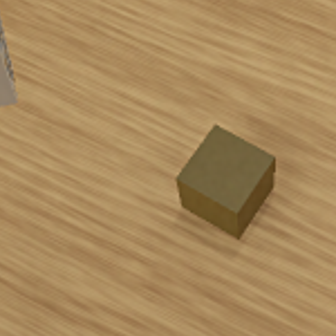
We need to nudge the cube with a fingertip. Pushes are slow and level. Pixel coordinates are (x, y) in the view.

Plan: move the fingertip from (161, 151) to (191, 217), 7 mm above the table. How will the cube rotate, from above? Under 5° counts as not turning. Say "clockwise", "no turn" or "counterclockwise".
counterclockwise
